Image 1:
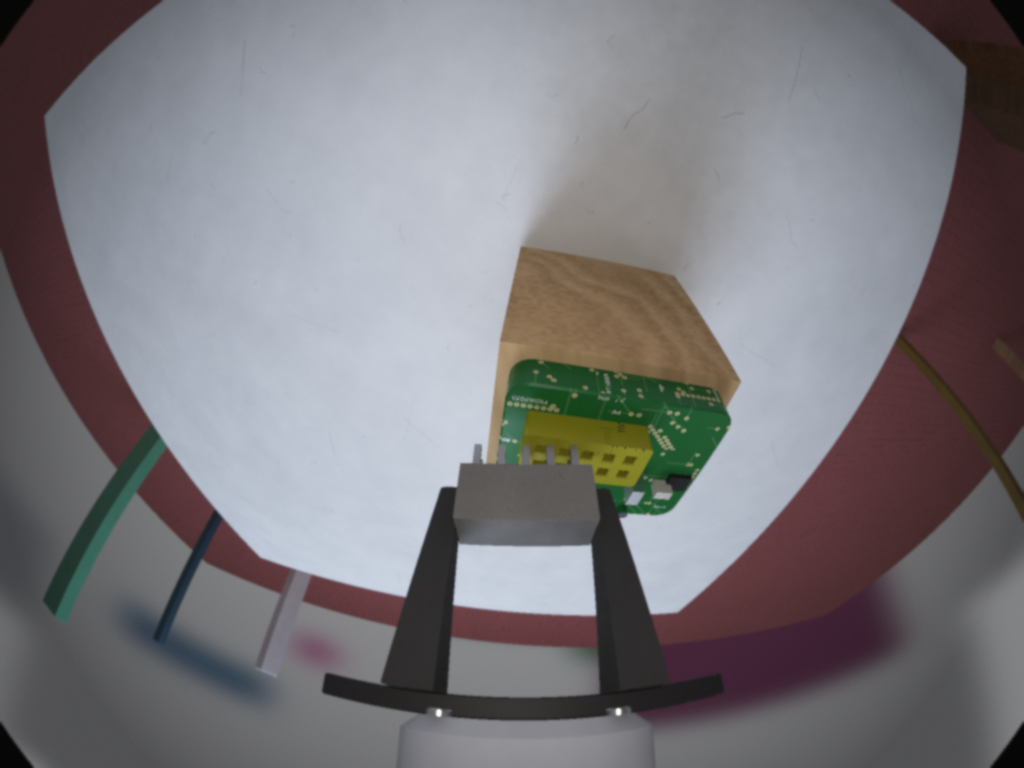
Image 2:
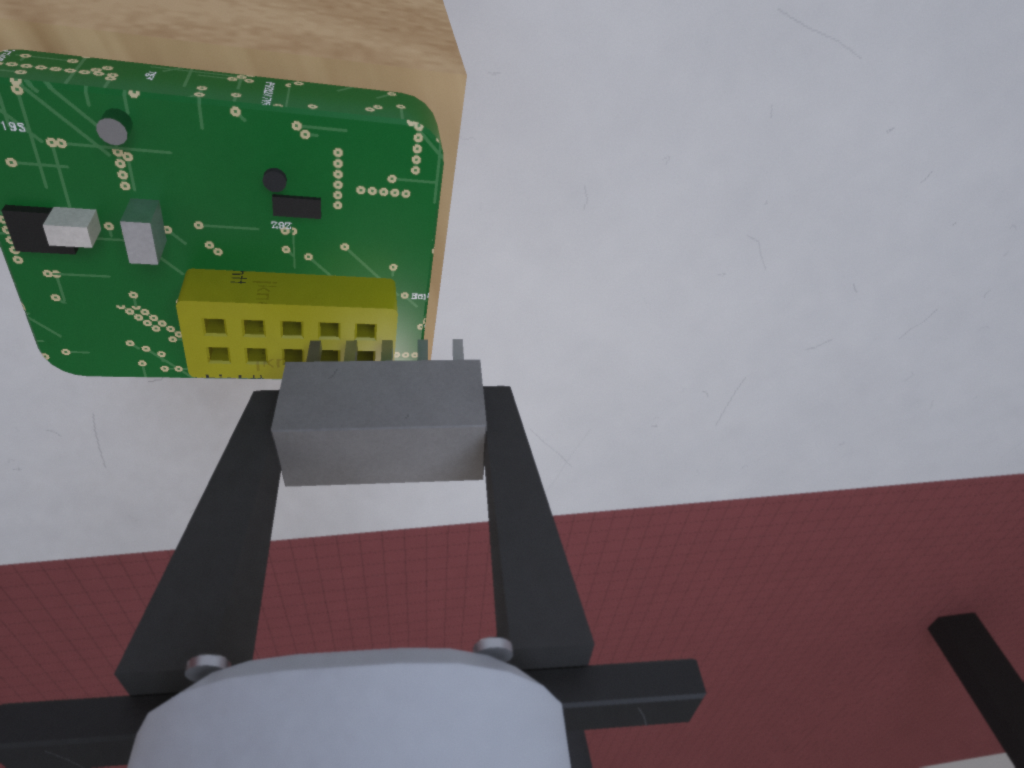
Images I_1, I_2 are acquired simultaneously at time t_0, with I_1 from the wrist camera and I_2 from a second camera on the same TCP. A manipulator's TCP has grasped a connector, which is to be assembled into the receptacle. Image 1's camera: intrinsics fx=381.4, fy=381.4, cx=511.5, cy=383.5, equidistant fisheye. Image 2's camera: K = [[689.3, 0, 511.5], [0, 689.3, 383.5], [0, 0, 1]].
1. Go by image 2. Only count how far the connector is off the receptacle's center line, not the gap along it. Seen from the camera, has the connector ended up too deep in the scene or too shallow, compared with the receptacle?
Too deep
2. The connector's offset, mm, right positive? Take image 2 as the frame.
21 mm
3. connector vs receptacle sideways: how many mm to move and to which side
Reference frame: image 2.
21 mm, left
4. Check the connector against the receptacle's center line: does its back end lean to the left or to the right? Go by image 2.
left
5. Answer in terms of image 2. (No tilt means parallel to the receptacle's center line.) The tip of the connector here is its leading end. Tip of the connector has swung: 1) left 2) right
2
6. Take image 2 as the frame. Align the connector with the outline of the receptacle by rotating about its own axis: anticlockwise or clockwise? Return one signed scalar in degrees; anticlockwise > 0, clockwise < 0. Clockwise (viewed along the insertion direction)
-6.3
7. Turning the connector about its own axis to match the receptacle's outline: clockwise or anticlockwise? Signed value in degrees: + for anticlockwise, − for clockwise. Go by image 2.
-6.3
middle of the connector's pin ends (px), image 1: [525, 454]
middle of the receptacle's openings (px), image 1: [584, 463]
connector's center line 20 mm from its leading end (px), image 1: [525, 503]
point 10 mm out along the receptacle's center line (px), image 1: [585, 485]
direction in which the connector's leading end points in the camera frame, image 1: [0.02, -0.63, 0.77]
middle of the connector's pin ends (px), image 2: [388, 357]
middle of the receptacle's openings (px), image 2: [292, 343]
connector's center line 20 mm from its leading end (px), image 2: [385, 418]
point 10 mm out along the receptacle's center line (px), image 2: [289, 373]
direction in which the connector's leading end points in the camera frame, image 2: [-0.10, -0.68, 0.73]
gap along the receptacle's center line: 1 mm
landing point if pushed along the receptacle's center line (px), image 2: [388, 353]
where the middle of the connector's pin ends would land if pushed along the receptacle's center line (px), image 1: [525, 451]
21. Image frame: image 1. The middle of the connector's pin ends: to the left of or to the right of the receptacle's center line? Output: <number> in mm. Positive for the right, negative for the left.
-21
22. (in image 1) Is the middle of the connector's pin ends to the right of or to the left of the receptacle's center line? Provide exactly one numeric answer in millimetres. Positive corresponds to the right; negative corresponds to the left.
-21
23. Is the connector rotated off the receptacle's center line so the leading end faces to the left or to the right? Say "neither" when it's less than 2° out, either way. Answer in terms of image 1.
left
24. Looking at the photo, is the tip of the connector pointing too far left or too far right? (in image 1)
It's pointing too far left.
